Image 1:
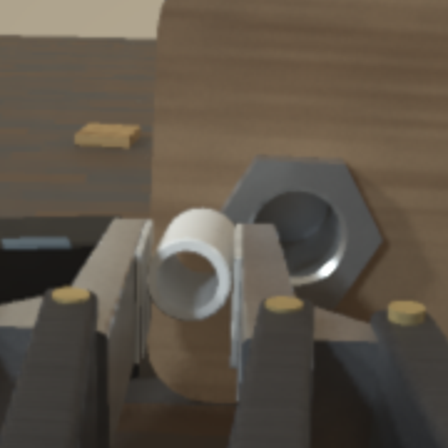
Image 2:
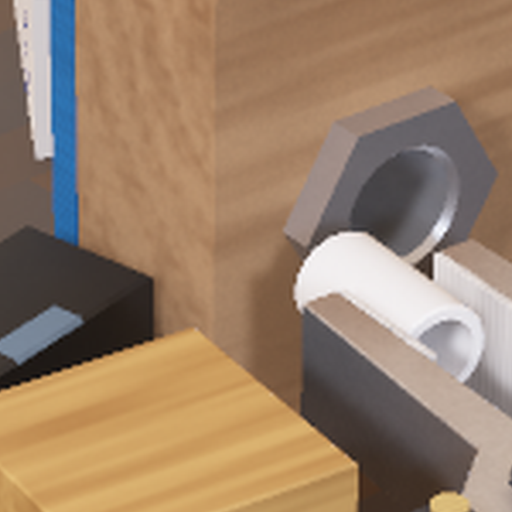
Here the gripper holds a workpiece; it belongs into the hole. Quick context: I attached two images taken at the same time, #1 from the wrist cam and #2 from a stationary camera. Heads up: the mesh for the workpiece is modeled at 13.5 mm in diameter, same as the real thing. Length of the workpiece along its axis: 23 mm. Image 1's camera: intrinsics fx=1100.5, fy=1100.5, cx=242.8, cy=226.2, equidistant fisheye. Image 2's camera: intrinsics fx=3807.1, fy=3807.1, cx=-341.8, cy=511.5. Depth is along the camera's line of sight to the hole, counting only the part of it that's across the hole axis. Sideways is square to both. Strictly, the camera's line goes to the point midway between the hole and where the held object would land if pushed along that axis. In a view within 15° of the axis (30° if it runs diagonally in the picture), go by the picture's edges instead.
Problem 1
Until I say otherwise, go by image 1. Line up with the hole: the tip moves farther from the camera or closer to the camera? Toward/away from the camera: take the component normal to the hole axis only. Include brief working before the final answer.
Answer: Image 1: tip at x=202, y=246, hole at x=296, y=236
Image 2: tip at x=340, y=279, hole at x=403, y=210
Let g be the gap along the axis, d the offset away from image 1's camera, and s the offset to the right in image 1
s ≈ -17.0 mm
In image 1 it looks -2.4 mm out along the axis: 0.27 g + 0.95 d + 0.15 s = -2.4
In image 2 it looks -1.9 mm out along the axis: 0.75 g + 0.52 d + 0.42 s = -1.9
Solving: g = 8.6 mm, d = -2.3 mm
So: farther
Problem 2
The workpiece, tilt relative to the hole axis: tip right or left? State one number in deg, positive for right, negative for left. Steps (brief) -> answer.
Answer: Tip at x=202, y=246
20 mm back along its center line: x=189, y=276
If it were straight, that would be at x=200, y=280
The difference has a component of 10.6 px left
At about 6.33 px/mm, that's 10.6 / 6.33 = 1.7 mm
Its rear end leans asin(1.7 / 20) = 5° that way, so its tip points right
So: +5
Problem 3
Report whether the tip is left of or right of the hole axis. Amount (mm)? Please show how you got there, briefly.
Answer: Tip at x=202, y=246, hole at x=296, y=236
Gap along the axis ≈ 8.5 mm
Pushed straight in, it lands at x=203, y=233
Its miss has a component of 92.9 px left
Scale that way ≈ 5.47 px/mm
Offset = 92.9 / 5.47 = 17.0 mm
So: left, 17.0 mm
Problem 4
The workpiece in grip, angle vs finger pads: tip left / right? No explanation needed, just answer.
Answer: right
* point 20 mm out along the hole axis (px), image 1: x=304, y=268
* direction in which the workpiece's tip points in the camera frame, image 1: [0.07, -0.22, 0.97]
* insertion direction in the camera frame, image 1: [-0.02, -0.26, 0.97]
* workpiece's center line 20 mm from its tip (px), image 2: x=427, y=345
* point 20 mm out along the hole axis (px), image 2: x=502, y=273
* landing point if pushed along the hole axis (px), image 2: x=299, y=251
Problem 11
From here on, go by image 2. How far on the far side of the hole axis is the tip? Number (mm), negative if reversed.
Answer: -12.3
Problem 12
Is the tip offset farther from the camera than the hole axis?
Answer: no
